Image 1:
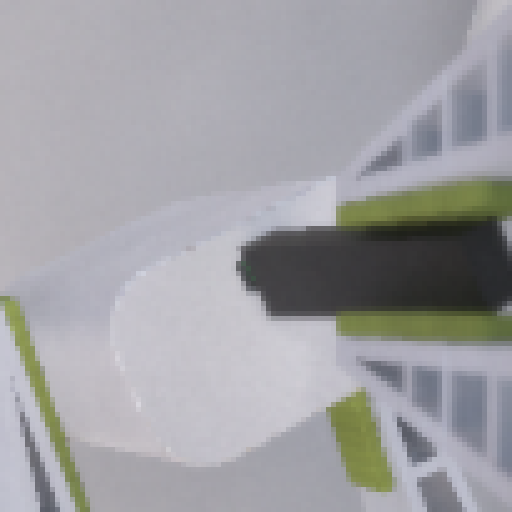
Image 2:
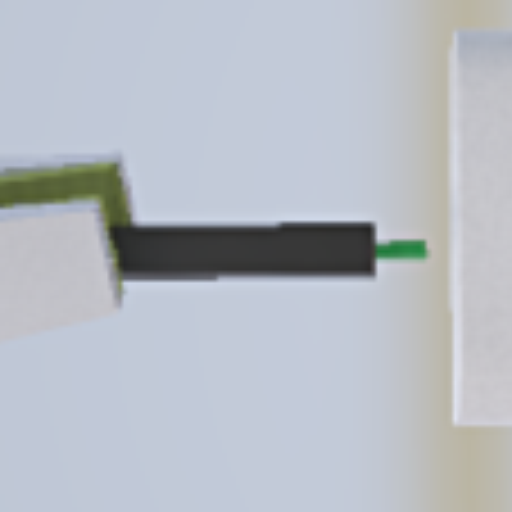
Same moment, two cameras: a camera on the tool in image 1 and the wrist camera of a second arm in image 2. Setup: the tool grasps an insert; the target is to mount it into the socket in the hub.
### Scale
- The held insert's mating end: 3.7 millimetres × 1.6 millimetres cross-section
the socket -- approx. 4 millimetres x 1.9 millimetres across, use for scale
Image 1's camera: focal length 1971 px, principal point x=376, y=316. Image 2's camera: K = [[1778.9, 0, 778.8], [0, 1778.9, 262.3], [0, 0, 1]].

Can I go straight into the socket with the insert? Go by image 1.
Yes. It's lined up and straight, so slide it straight in.

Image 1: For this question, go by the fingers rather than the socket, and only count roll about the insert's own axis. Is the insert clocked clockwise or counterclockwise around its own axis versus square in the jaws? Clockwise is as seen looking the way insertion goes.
Counterclockwise
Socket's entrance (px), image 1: x=248, y=275
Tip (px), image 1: x=256, y=274
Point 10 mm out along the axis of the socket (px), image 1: x=282, y=274
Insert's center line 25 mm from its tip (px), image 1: x=348, y=271
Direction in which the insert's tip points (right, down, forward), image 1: [-0.42, -0.01, 0.91]
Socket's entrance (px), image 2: x=452, y=250
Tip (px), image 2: x=426, y=250
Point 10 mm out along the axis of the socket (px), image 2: x=350, y=250
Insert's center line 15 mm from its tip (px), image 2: x=271, y=252
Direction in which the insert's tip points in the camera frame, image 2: [0.98, -0.01, 0.20]
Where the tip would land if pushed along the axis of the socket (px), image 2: x=452, y=250
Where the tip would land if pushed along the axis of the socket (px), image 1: x=247, y=275

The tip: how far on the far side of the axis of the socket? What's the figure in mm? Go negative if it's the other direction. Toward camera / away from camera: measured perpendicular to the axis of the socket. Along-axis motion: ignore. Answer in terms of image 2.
+0.1
